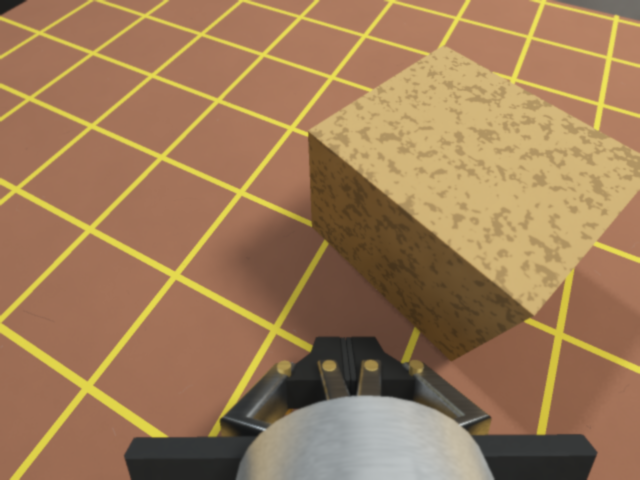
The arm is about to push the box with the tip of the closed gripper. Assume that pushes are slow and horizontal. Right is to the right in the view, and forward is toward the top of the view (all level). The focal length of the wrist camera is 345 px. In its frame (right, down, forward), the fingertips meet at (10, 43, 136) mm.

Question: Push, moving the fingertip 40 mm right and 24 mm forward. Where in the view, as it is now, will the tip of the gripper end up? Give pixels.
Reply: (437, 291)

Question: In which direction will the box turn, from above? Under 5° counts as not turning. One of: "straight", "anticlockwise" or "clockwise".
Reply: anticlockwise

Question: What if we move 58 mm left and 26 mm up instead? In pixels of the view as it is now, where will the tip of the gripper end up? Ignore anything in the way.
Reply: (175, 332)

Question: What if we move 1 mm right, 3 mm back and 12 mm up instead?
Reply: (350, 352)
